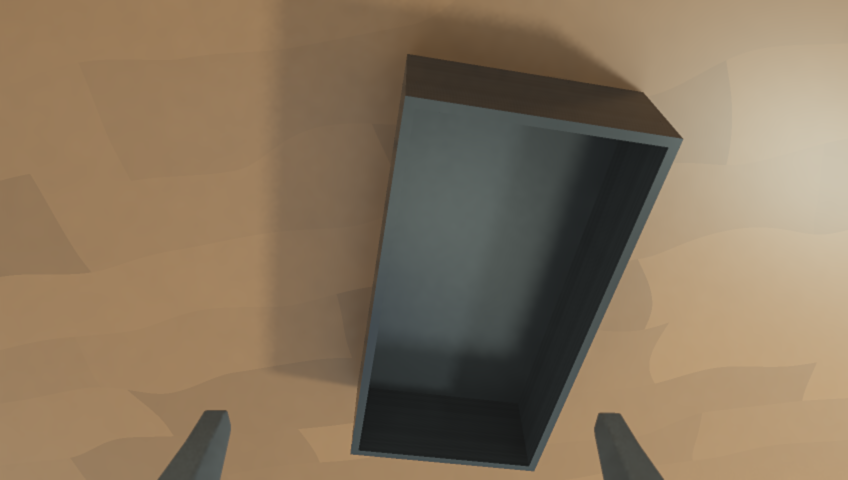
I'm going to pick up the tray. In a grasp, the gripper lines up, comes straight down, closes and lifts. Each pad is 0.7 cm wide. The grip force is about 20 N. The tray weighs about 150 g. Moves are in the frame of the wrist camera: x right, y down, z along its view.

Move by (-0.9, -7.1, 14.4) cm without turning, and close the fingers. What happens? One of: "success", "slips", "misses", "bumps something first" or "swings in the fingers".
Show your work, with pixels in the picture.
Open fingertips: (316, 159) and (482, 161)
Their height above the table: 0.8 cm
Way in: clear.
The fingers overlap it by 3.9 cm from their tips.
Width at the pads: 0.6 cm
Once gripped, the pads press on it head-on.
Weight: about 150 g
Center of mass: (478, 284), 7.5 cm horizontally from the middle of where it's gripped
The pads can hold that.
Answer: success

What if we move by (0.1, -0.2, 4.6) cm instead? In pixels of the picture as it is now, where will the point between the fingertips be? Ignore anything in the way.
(420, 362)

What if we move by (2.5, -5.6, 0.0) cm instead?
(537, 137)
